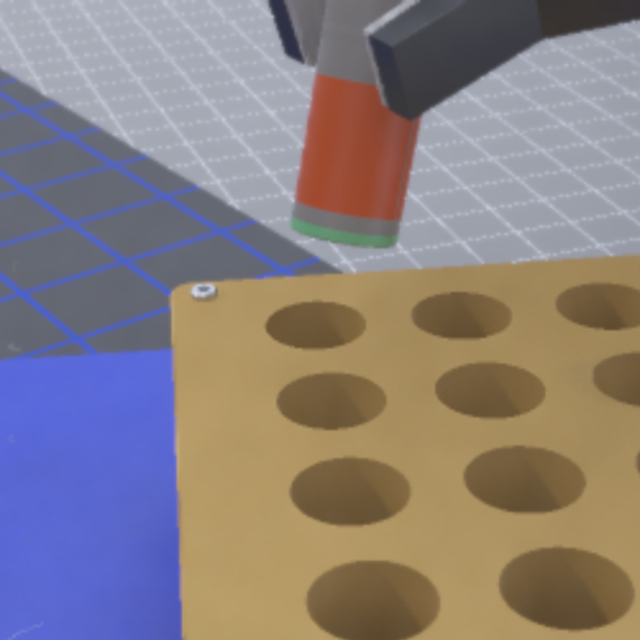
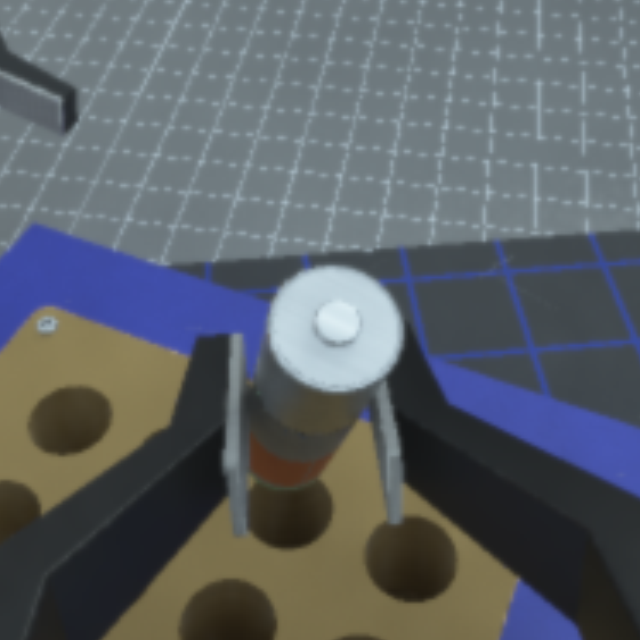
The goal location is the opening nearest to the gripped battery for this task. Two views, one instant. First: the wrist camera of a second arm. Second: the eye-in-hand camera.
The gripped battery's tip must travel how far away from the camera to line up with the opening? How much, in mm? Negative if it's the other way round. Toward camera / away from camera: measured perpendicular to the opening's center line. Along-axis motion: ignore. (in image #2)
1.9
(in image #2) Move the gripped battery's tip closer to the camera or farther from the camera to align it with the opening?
Farther
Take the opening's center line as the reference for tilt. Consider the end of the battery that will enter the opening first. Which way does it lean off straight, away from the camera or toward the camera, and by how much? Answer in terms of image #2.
Away from the camera, 18°
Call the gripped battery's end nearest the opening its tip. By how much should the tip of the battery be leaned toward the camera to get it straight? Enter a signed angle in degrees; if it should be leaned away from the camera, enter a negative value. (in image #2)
18°
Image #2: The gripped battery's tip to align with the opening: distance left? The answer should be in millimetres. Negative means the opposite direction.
0.0
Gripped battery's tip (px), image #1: (342, 237)
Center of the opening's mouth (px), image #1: (331, 400)
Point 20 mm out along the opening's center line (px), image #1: (331, 269)
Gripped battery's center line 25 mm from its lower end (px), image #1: (379, 33)
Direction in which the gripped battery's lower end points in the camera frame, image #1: [-0.16, 0.90, 0.40]
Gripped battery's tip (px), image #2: (284, 444)
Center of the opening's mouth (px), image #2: (288, 507)
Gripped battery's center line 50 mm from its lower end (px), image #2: (336, 325)
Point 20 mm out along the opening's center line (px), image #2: (284, 447)
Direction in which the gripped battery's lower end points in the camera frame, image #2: [-0.14, 0.40, 0.91]
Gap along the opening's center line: 24.0 mm
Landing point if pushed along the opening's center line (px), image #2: (289, 517)
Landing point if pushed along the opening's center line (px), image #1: (342, 396)
